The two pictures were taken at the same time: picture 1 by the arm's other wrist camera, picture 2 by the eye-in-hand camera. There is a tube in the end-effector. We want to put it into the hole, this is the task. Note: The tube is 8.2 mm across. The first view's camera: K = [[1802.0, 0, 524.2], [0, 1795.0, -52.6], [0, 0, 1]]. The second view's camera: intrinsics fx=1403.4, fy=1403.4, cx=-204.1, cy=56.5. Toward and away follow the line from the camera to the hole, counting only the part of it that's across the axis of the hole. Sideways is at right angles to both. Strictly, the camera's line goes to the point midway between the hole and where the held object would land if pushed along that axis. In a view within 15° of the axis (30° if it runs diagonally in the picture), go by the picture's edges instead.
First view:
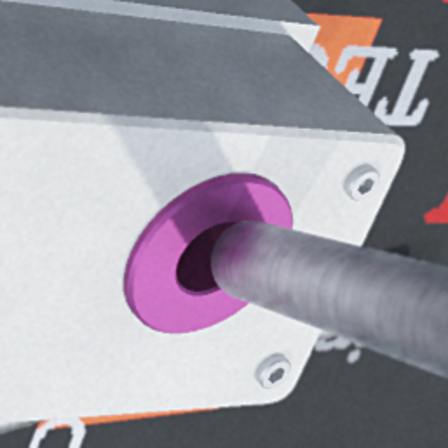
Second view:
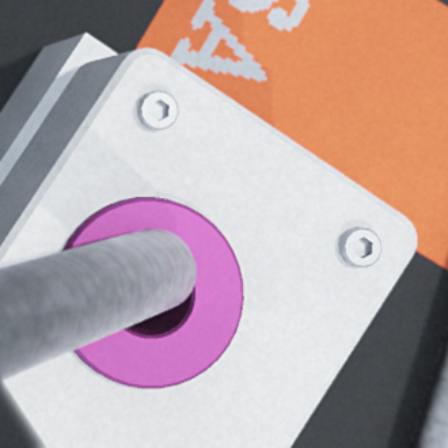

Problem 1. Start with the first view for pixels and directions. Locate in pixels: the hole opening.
(214,259)
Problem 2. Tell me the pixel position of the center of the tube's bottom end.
(249,259)
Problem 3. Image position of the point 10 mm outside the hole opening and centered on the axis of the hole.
(265,316)
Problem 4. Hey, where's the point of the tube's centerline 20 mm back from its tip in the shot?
(317,281)
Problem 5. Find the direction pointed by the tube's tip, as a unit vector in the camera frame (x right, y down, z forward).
[-0.45, 0.06, 0.89]
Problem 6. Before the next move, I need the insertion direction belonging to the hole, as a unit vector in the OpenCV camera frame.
[-0.61, -0.46, 0.64]
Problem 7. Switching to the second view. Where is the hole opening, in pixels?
(150,293)
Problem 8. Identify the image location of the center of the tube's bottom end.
(155,268)
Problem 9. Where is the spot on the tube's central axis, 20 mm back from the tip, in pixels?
(80,295)
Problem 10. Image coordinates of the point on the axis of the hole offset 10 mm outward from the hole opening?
(179,304)
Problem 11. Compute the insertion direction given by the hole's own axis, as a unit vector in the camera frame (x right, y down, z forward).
[-0.02, 0.06, 1.00]
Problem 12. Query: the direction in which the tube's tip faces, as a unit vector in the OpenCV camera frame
[0.55, 0.01, 0.84]
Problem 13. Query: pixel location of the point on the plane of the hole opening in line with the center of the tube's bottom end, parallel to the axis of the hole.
(149,266)
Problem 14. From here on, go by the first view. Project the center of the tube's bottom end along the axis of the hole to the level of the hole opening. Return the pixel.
(237,246)
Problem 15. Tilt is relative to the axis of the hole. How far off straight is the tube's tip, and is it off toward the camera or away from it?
33°, away from the camera
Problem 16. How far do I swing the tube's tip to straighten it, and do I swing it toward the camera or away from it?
33°, toward the camera
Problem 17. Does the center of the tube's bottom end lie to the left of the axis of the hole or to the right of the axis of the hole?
Right
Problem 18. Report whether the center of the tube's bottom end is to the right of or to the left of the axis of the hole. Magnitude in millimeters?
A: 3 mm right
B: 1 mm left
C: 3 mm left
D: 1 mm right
A
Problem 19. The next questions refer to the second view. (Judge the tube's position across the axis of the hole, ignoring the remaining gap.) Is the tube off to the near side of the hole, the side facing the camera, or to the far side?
near
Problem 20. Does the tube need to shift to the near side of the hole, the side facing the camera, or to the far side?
far
